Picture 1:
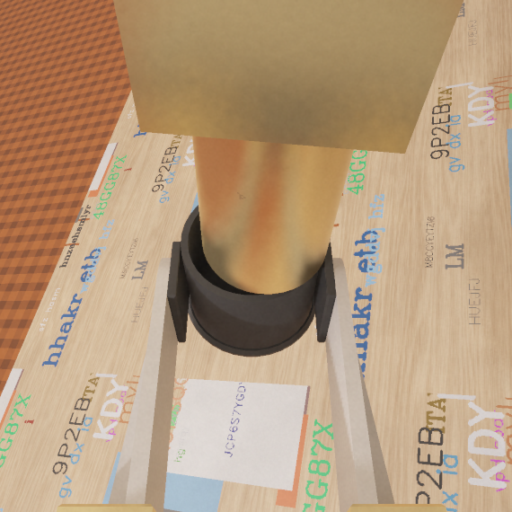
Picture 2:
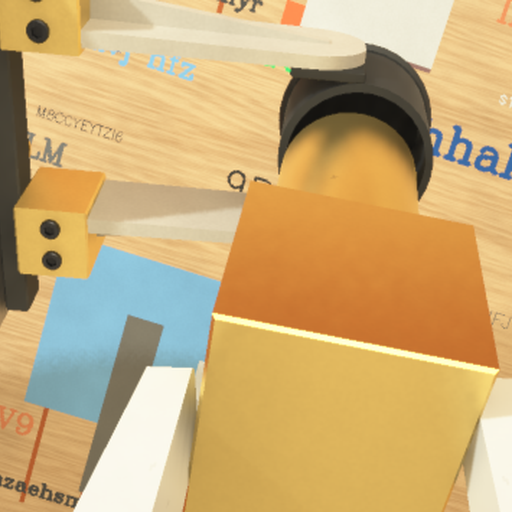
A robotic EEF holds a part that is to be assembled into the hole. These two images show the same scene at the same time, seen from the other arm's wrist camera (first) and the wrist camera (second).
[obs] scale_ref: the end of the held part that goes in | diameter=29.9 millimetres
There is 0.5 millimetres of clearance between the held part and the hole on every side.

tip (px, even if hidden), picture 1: (264,241)
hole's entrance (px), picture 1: (251,239)
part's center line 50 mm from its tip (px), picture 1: (278,75)
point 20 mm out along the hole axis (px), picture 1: (251,185)
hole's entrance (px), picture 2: (355,162)
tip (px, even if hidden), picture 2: (347,176)
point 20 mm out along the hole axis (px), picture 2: (355,198)
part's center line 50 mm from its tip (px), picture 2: (339,288)
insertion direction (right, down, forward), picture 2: [0.07, -0.56, 0.82]
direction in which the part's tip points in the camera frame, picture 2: [0.09, -0.58, 0.81]
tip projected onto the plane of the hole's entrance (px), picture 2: (347,175)
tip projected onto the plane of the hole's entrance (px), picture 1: (264,243)
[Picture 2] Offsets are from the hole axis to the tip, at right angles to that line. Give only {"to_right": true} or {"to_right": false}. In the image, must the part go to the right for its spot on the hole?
{"to_right": true}
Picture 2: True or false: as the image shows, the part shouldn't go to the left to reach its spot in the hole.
True
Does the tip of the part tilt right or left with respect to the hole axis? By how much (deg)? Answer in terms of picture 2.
right, 2°
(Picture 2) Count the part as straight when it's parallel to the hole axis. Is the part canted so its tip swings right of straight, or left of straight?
Right
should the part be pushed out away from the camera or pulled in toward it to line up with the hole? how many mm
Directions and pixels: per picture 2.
pulled in toward the camera, 3.0 mm
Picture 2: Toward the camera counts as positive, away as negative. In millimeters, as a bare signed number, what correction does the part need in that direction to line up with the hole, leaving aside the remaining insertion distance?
3.0
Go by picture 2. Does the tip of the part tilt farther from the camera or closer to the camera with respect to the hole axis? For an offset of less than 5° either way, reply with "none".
none
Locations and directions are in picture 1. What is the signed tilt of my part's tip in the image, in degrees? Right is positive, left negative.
-2°
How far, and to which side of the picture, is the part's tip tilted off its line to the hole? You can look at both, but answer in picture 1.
2° to the left
